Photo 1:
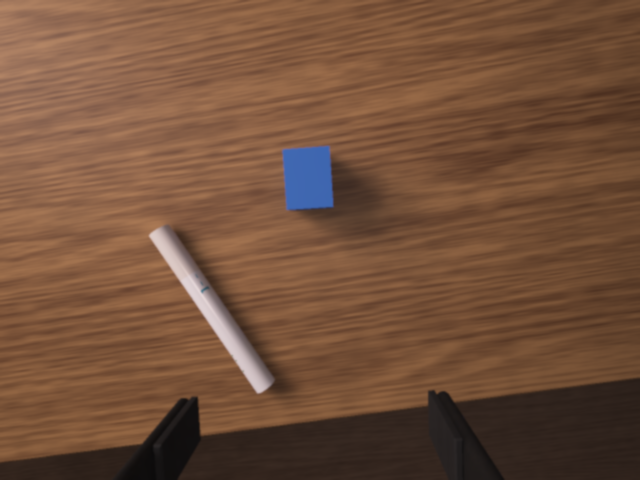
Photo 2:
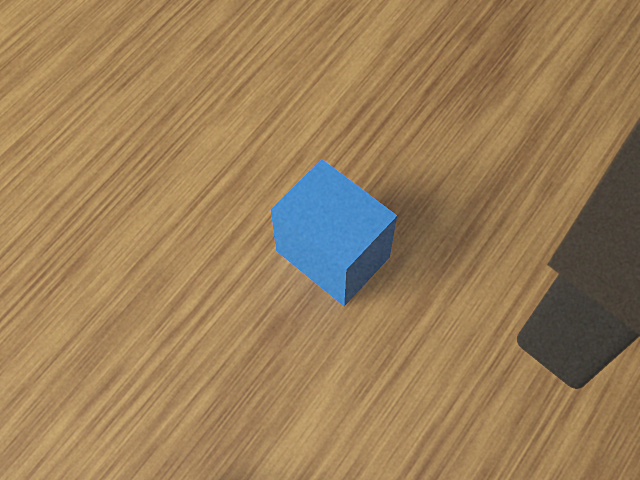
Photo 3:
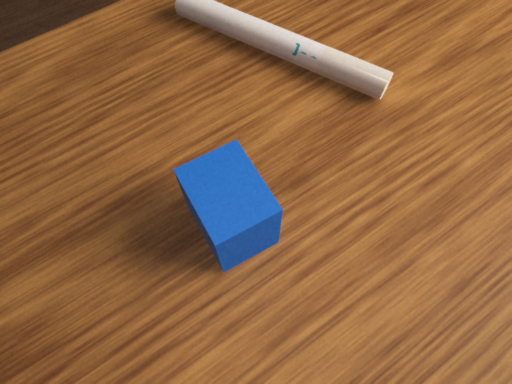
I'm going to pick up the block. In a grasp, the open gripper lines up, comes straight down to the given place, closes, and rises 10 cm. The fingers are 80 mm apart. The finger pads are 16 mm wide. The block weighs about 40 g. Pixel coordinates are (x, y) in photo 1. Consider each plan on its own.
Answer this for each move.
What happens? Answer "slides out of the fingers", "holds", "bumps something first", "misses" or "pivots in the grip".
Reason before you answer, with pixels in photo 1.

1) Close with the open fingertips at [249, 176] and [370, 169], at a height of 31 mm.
Way in: clear.
The fingers overlap it by 8 mm from their tips.
Width at the pads: 29 mm
Once gripped, the pads press on it head-on.
Weight: about 40 g
Center of mass: [309, 181], 4 mm horizontally from the middle of where it's gripped
The pads can hold that.
Answer: holds

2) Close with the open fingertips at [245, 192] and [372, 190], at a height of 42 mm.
Way in: clear.
Between the pads: nothing. They close 3 mm short of it.
Answer: misses

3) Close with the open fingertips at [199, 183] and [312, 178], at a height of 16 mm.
Way in: a finger hits the block at [314, 186].
Answer: bumps something first
